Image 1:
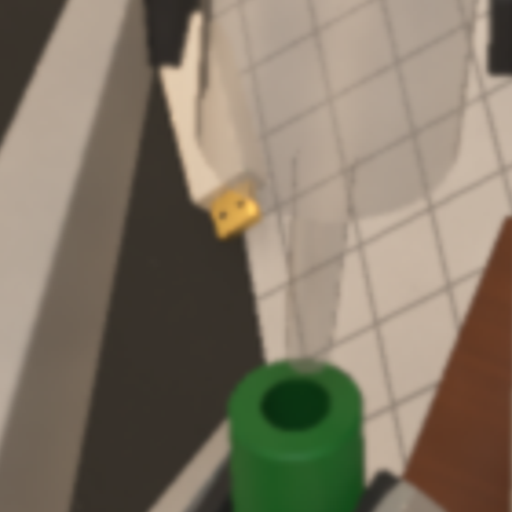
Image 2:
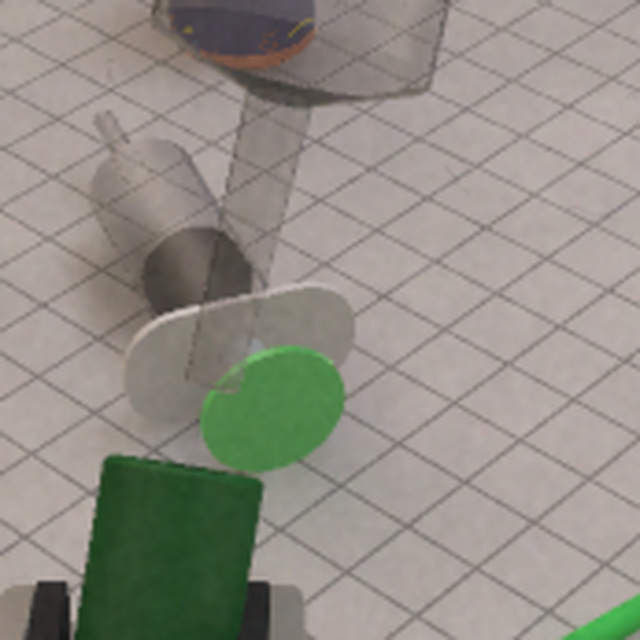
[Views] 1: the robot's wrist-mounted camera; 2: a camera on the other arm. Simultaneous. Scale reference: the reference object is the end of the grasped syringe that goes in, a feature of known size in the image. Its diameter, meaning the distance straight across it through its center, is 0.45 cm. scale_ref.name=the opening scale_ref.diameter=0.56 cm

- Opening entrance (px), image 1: (295, 404)
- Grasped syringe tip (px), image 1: (307, 355)
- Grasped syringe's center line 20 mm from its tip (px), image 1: (325, 157)
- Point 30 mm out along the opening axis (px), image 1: (283, 107)
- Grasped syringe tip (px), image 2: (211, 387)
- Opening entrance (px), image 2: (185, 466)
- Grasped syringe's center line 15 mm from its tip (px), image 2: (263, 167)
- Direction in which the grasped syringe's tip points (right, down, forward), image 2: [-0.23, 0.97, -0.04]
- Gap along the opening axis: 5.4 mm
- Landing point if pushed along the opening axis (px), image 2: (197, 468)
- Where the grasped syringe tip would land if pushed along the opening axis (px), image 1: (309, 404)

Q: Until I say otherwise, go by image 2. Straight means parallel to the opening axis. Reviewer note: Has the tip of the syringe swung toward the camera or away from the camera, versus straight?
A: The tip has swung 3° toward the camera.

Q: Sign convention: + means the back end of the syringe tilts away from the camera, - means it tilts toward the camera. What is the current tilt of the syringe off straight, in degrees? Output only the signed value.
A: +3

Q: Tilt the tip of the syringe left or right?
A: Right

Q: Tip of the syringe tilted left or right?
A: Left

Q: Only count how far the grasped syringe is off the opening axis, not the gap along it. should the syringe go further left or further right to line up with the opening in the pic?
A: further left

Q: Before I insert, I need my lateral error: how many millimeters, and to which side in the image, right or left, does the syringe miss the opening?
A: 0.8 mm, right

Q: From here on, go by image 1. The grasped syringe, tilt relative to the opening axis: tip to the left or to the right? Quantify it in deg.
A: 5° left

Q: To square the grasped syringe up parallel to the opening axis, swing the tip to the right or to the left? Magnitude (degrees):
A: 5° right
